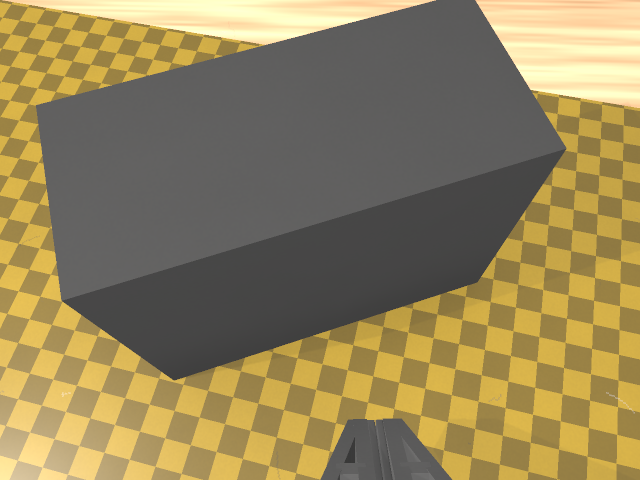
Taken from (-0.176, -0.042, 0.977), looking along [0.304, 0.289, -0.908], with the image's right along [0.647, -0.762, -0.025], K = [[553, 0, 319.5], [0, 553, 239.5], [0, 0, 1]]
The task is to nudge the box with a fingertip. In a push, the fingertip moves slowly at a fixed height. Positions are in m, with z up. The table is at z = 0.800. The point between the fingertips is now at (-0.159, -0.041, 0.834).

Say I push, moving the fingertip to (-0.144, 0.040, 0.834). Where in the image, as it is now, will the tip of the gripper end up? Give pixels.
(191, 206)

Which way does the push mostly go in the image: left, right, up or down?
up

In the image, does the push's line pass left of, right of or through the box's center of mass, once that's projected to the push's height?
Left of it

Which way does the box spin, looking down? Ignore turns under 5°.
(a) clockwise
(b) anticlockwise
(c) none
a

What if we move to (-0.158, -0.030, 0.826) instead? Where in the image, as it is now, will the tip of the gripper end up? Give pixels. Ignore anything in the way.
(342, 405)

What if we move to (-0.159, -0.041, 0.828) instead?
(373, 438)

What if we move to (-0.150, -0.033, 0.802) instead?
(366, 405)
